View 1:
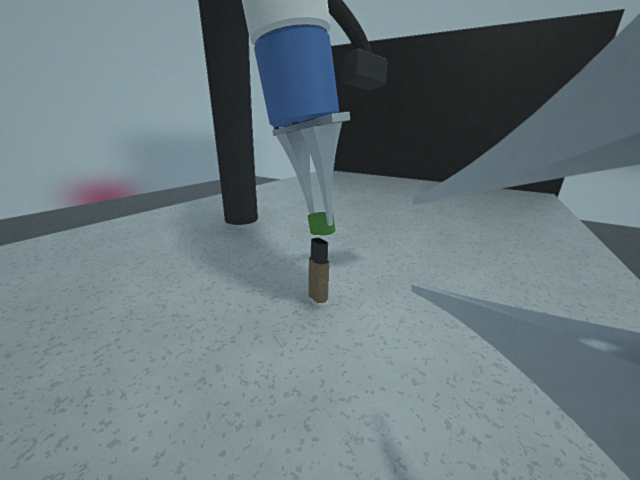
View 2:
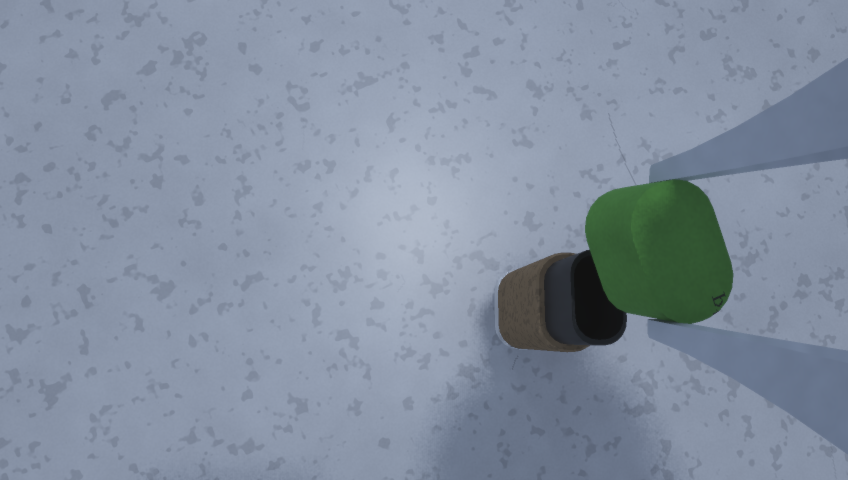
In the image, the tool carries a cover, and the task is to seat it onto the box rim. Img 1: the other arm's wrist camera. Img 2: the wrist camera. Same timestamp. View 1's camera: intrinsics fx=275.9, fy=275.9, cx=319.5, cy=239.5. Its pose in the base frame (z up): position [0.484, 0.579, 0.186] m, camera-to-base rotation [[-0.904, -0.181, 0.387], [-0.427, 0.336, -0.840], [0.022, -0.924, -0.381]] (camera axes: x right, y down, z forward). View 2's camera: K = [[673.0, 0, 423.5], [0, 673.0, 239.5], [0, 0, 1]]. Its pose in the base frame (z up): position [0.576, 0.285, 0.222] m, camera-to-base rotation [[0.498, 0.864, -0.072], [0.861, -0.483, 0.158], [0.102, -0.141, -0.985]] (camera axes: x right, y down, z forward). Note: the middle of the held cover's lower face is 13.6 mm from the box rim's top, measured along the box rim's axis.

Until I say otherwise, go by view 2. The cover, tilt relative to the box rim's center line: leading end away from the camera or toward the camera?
Toward
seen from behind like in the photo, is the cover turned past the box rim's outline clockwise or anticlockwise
anticlockwise
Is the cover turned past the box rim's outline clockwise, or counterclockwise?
counterclockwise
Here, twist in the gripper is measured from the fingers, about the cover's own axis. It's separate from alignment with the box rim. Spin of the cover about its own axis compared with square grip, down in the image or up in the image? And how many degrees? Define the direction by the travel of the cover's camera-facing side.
Down, 21.5°
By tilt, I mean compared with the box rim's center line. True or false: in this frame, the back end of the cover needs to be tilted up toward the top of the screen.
True
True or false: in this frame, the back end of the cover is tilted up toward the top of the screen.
False
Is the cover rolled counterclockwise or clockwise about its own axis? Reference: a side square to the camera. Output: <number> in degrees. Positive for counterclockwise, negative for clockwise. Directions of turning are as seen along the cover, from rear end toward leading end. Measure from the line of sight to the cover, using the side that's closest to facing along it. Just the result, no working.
21.5
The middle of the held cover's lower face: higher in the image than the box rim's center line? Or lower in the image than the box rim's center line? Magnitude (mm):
Higher, 8 mm
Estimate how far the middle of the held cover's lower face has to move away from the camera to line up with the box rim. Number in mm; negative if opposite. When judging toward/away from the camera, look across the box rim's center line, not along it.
-4
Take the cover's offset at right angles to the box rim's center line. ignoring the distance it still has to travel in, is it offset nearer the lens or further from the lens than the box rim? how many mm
further from the lens, 4 mm
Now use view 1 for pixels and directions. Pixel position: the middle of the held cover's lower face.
(322, 232)
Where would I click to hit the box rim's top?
(319, 241)
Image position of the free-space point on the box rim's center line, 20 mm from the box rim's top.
(319, 223)
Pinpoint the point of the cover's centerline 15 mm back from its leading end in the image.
(320, 217)
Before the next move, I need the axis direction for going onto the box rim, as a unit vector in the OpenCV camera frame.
[-0.02, 0.92, 0.38]
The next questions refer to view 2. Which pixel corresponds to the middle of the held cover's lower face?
(630, 250)
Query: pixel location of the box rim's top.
(598, 296)
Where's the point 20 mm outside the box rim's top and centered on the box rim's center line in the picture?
(635, 290)
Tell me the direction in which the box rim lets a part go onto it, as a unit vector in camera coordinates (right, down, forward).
[-0.10, 0.14, 0.98]
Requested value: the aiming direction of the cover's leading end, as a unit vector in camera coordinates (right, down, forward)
[-0.23, 0.01, 0.97]
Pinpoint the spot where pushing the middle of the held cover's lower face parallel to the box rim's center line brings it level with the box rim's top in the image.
(606, 258)
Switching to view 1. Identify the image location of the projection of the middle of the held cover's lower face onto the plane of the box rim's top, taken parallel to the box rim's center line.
(322, 244)
